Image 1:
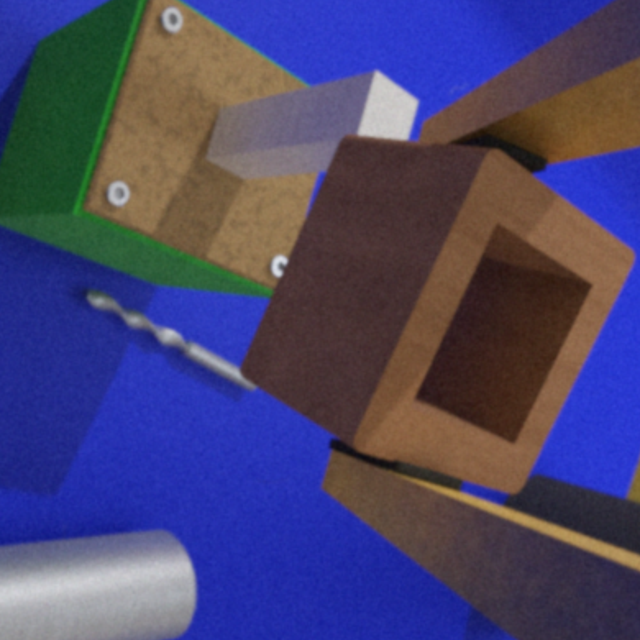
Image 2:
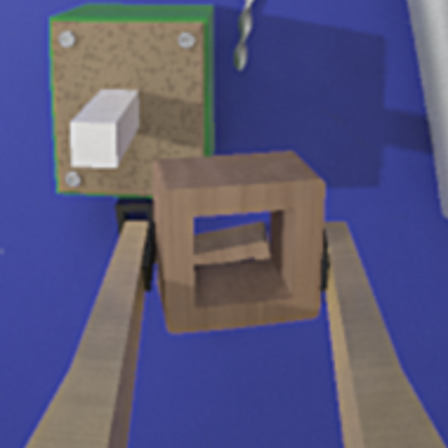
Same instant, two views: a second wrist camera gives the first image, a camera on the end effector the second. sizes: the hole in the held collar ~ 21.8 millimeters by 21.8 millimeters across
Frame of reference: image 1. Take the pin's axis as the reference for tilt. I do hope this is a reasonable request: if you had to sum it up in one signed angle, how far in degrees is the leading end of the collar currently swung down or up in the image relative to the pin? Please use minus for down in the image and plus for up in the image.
+11°
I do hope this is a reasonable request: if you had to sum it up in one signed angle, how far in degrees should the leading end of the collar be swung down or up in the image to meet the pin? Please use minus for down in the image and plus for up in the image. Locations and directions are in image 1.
-11°
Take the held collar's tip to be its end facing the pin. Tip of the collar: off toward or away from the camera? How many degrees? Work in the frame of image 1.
Away, 5°
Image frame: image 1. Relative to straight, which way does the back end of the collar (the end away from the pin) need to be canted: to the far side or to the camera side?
Far side
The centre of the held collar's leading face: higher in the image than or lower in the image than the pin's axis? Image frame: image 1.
lower
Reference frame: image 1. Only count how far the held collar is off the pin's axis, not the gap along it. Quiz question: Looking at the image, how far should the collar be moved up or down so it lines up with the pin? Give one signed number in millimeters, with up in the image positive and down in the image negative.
+27.1 mm
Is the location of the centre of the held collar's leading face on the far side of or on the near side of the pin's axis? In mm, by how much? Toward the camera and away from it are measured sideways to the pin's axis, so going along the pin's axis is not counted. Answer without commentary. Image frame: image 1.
26.3 mm to the near side
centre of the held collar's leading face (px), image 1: (371, 294)
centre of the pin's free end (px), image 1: (388, 118)
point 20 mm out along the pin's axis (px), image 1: (495, 100)
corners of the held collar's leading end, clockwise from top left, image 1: (343, 129), (490, 223), (394, 426), (234, 375)
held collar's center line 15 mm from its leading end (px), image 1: (460, 326)
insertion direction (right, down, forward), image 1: [-0.52, -0.09, 0.85]
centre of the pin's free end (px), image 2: (93, 145)
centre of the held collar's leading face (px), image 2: (226, 222)
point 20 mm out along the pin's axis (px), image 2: (76, 168)
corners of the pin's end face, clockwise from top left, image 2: (70, 122), (114, 123), (116, 167), (72, 165)
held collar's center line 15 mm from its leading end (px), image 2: (239, 247)
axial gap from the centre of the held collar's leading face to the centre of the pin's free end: 18.6 mm
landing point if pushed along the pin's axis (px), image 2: (227, 195)
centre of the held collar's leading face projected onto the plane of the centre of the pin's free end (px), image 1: (280, 285)
